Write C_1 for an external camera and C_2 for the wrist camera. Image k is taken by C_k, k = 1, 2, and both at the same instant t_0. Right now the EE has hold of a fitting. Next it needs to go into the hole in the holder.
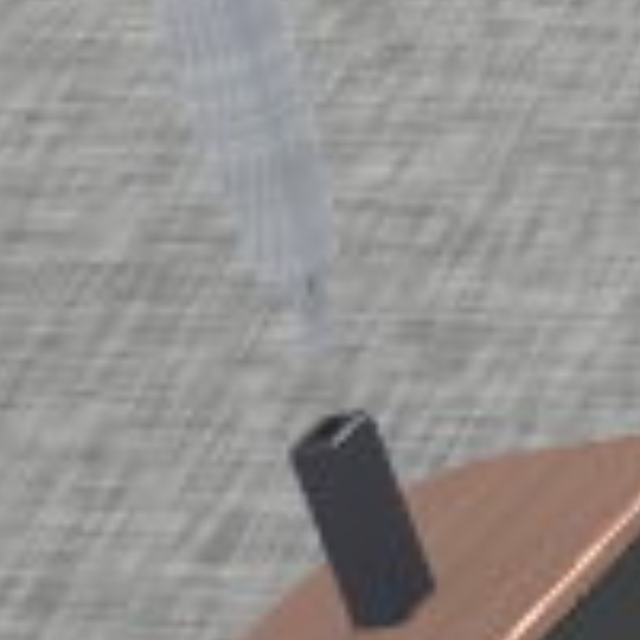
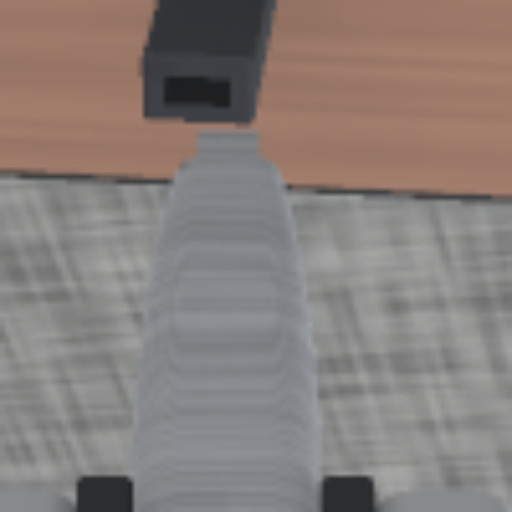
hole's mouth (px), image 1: [328, 428]
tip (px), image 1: [327, 360]
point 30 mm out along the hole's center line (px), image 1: [201, 89]
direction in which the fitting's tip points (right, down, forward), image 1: [0.28, 0.94, 0.21]
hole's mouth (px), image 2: [197, 91]
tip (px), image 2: [227, 141]
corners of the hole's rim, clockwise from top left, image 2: [163, 75], [231, 79], [231, 107], [163, 103]
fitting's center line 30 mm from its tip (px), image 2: [226, 426]
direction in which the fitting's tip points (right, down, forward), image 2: [0.00, -0.38, 0.93]
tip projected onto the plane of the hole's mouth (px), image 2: [235, 102]
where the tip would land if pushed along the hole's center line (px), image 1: [348, 415]

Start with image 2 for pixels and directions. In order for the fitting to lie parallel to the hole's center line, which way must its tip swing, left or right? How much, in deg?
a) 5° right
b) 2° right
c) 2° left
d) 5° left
a

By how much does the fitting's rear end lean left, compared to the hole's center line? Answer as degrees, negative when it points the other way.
-5

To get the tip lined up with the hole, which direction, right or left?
left

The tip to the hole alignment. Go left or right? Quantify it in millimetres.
left, 2.4 mm
